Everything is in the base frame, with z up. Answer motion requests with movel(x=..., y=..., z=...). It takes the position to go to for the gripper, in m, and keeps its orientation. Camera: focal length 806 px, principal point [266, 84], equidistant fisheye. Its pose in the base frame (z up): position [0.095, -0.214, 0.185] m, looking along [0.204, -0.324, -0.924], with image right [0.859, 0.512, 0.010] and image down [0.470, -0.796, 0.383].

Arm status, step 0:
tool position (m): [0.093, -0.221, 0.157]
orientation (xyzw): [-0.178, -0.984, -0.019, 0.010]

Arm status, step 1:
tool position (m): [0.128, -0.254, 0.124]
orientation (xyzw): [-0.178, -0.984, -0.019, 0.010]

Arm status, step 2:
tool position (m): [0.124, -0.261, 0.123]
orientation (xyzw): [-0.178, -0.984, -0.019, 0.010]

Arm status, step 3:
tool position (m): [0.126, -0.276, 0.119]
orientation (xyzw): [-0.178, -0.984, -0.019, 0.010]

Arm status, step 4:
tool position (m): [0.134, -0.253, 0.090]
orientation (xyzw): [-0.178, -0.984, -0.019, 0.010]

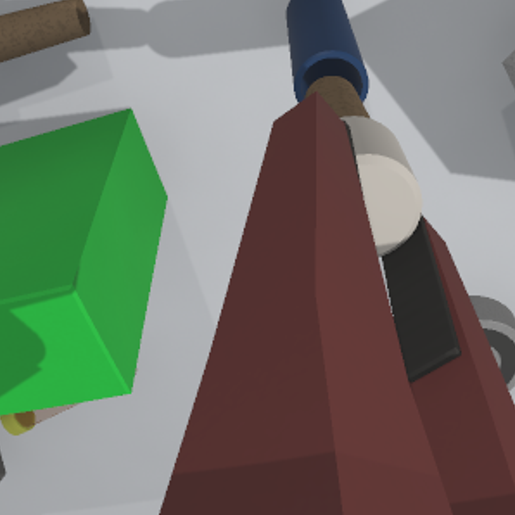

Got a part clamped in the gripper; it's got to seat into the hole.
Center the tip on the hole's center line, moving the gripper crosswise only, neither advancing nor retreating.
movel(x=0.135, y=-0.254, z=0.090)
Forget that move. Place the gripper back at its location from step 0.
movel(x=0.093, y=-0.221, z=0.157)
